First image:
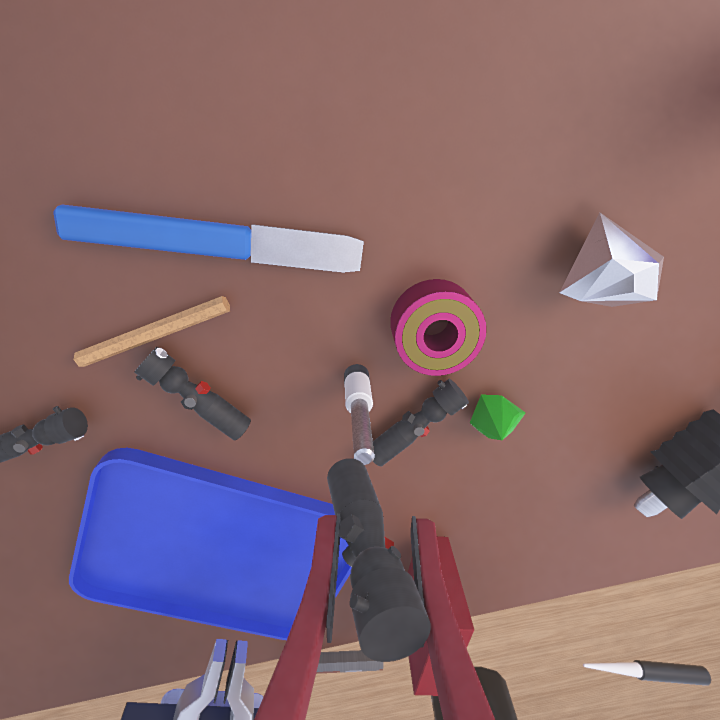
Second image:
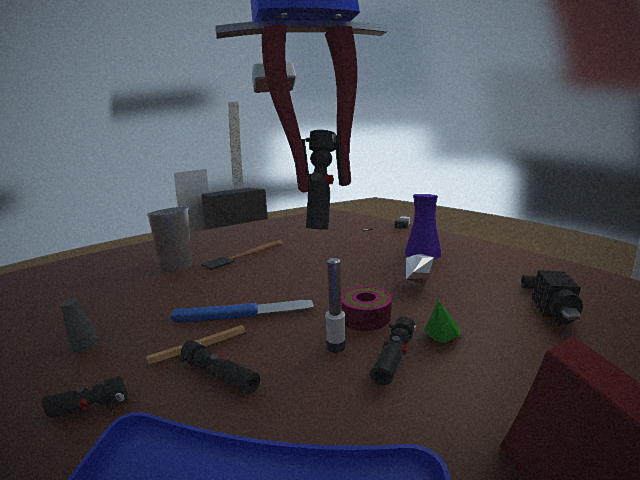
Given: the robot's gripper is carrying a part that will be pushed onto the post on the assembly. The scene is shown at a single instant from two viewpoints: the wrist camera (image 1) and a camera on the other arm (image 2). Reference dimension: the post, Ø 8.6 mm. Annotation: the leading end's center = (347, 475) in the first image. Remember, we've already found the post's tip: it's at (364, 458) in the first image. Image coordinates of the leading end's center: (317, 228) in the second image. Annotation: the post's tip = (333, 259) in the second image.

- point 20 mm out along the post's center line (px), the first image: (367, 494)
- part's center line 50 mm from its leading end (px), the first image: (381, 588)
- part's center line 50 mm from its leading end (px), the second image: (321, 152)
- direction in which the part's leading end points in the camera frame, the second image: [-0.06, 0.99, 0.11]
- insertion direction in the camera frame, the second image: [0.05, 0.96, 0.27]
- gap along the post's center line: 20 mm
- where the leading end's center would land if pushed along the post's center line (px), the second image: (318, 257)
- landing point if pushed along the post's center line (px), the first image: (345, 441)
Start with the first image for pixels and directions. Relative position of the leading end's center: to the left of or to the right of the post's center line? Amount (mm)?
left, 7 mm
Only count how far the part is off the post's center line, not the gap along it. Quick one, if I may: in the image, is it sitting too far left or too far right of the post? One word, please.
left
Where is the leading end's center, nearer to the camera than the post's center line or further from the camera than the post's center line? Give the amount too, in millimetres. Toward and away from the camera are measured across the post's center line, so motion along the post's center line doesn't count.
nearer, 9 mm
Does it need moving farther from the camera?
Yes.
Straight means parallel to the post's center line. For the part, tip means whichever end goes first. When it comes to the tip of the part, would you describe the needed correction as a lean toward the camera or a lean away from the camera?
Toward
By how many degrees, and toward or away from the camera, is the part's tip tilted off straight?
7 degrees, away from the camera.
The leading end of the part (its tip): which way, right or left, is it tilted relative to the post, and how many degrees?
Left, 9°
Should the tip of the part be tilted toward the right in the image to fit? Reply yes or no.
yes
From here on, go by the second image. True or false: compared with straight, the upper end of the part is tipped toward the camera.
False
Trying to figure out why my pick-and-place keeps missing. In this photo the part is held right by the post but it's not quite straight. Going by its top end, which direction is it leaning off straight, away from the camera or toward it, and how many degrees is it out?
Away from the camera, 10°
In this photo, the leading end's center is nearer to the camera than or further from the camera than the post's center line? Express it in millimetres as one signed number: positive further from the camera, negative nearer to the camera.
6
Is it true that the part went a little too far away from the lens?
Yes
